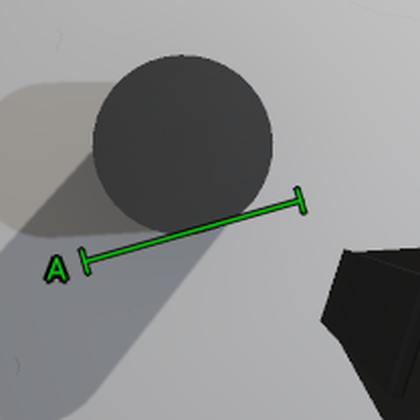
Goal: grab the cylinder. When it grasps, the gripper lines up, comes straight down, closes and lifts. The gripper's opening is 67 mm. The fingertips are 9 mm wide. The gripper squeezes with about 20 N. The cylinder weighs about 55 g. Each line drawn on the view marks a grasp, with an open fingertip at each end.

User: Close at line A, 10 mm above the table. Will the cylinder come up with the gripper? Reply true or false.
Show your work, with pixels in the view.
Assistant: Open fingertips: (84, 261) and (300, 200)
Way in: clear.
The fingers overlap it by 26 mm from their tips.
They meet a corner or a slope.
That's too steep for friction to hold.
Answer: false
